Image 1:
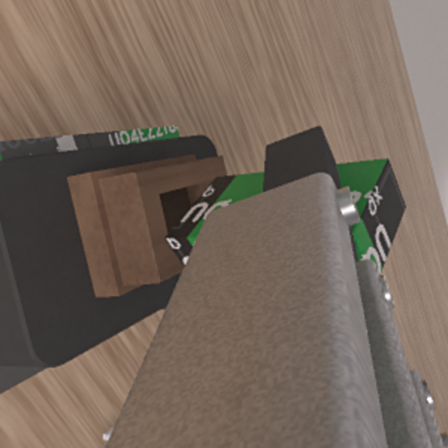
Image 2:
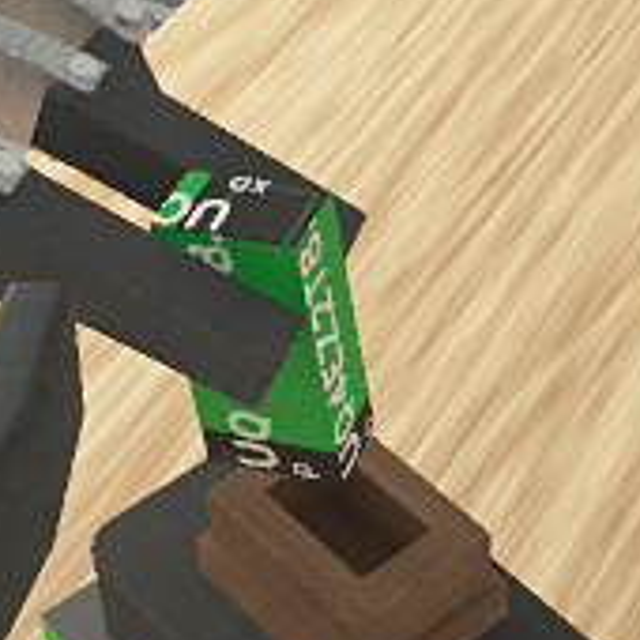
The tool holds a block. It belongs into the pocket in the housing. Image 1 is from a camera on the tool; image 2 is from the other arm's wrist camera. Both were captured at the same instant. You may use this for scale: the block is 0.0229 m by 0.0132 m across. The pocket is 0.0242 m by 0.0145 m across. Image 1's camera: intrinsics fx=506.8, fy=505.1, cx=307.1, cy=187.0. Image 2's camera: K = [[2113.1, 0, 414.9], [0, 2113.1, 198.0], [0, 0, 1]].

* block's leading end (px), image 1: [203, 226]
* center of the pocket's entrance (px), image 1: [195, 212]
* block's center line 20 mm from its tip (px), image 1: [269, 223]
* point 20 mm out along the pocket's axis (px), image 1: [257, 203]
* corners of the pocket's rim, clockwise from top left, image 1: [158, 193], [215, 179], [225, 227], [171, 250]
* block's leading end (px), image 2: [292, 444]
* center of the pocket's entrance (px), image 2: [346, 510]
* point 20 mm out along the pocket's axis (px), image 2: [341, 422]
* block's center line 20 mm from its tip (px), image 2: [271, 350]
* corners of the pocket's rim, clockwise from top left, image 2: [263, 490], [333, 445], [432, 529], [361, 579]
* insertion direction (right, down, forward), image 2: [0.02, 0.76, 0.65]
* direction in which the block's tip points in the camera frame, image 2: [0.12, 0.79, 0.61]
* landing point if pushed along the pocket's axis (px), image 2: [296, 485]
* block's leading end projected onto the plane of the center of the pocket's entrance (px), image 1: [174, 229]
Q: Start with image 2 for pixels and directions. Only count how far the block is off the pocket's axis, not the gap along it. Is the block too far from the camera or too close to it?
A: Too far from the camera, by 6.1 mm.
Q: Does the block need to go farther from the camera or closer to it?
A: Closer to the camera, by 6.1 mm.
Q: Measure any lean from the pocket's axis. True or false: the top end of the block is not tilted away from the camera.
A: False
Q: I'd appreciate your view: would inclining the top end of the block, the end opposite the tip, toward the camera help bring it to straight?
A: Yes
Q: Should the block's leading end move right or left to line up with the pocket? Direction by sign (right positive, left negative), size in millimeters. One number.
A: 7.7
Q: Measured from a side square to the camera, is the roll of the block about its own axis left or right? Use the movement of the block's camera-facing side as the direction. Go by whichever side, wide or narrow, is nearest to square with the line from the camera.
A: left
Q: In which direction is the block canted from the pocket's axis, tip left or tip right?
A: right
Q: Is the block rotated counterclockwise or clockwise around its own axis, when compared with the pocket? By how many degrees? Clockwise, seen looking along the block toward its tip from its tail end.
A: 28 degrees counterclockwise
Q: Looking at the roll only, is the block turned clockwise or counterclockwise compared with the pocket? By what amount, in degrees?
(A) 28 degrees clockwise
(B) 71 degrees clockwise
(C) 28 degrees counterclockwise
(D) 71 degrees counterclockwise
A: C
